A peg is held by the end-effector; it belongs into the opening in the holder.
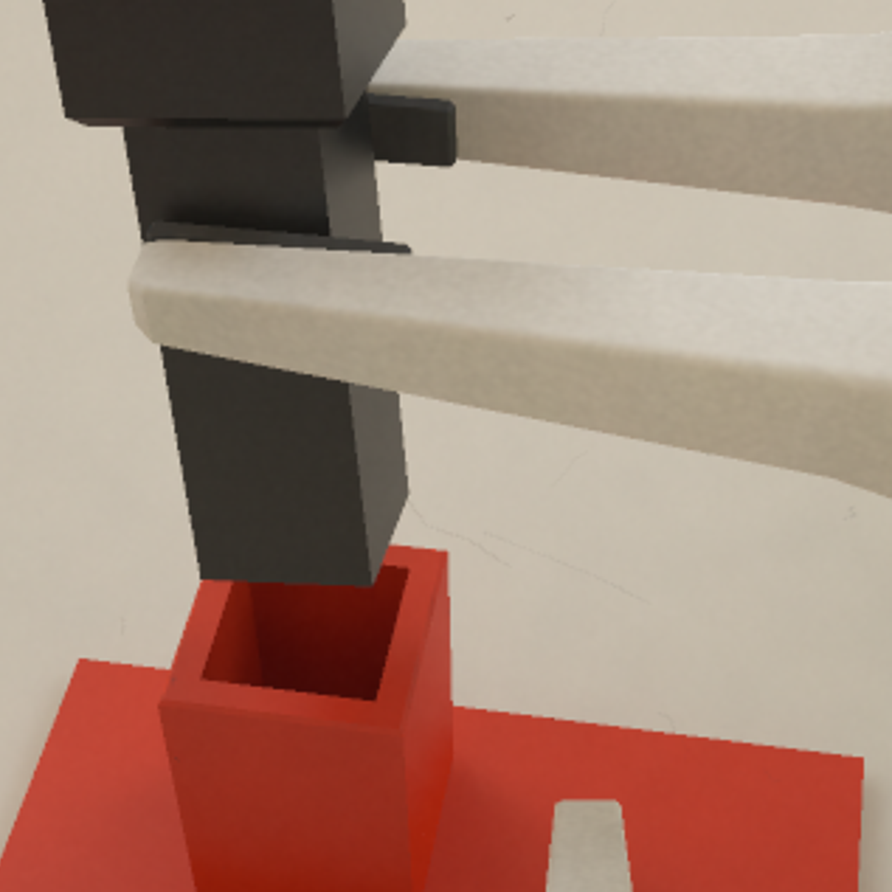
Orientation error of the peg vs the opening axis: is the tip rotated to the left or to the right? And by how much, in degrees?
2° right
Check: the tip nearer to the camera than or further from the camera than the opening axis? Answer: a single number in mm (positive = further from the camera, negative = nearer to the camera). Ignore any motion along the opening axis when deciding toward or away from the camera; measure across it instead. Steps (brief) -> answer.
Tip at (308, 535), opening at (307, 622)
Gap along the axis ≈ 11.4 mm
Pushed straight in, it lands at (317, 627)
Its miss has a component of 6.0 px nearer to the camera
Scale that way ≈ 9.17 px/mm
Offset = 6.0 / 9.17 = 0.7 mm
Answer: -0.7
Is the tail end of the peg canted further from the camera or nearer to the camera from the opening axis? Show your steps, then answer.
If it were straight, the peg would be seen about 42° from end-on
It's seen about 58° from end-on
Its tail end leans 58 - 42 = 16° further from the camera, so its tip points nearer to the camera
Answer: Further
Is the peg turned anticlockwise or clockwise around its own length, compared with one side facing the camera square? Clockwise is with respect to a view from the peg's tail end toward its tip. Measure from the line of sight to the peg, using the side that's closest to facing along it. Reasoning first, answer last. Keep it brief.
Across its tip, its midline runs from (225, 532) to (391, 538)
Square to the camera, that would run from (222, 547) to (393, 524)
So it's rolled about 18° clockwise
Answer: Clockwise
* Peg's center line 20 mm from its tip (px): (276, 308)
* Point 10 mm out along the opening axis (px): (299, 542)
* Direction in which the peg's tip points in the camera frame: [0.04, 0.85, 0.53]
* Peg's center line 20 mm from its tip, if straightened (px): (288, 349)
